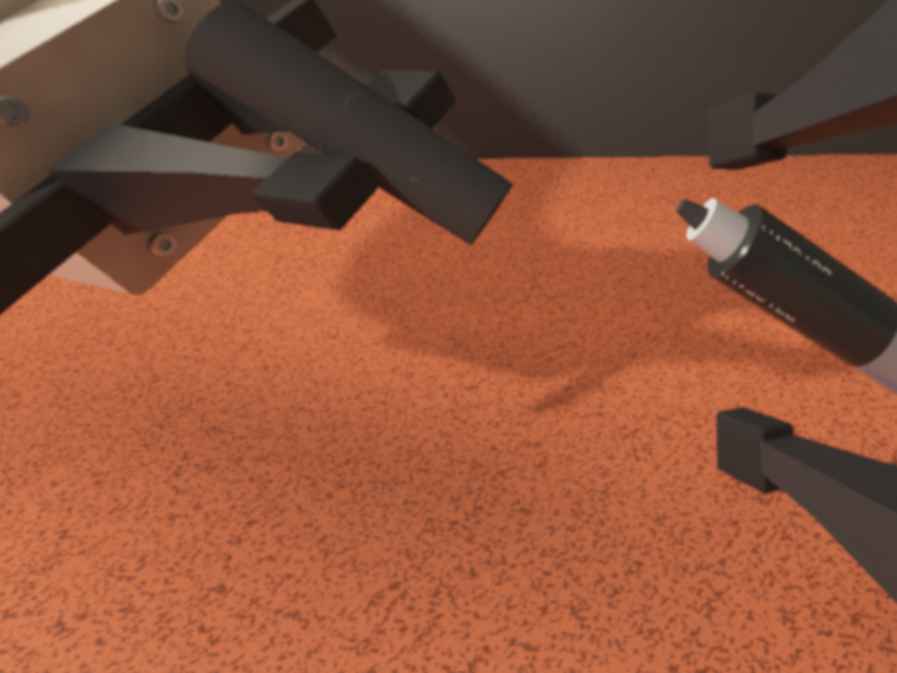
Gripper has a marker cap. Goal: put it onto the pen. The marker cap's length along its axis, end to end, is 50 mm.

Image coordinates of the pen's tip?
(680, 205)
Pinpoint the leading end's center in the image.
(492, 214)
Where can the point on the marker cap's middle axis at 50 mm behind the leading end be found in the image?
(219, 38)
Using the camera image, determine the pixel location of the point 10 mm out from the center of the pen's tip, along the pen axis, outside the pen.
(639, 177)
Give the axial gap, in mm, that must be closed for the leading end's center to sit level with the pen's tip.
30 mm
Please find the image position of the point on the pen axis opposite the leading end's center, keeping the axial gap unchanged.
(552, 119)
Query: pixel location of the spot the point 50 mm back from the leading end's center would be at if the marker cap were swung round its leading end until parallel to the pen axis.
(207, 44)
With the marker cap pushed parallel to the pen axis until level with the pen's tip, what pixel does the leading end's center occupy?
(630, 296)
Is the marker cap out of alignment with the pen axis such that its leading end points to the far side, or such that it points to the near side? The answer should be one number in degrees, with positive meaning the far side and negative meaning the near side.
-3
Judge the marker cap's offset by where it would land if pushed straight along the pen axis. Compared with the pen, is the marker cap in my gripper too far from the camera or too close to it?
It's too close to the camera.
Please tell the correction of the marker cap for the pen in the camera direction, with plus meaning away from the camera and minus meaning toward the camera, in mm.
+5 mm
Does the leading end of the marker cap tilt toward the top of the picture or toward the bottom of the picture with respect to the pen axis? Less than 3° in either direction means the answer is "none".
none
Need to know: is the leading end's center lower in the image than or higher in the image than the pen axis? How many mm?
lower, 21 mm
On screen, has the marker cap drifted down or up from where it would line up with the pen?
Down
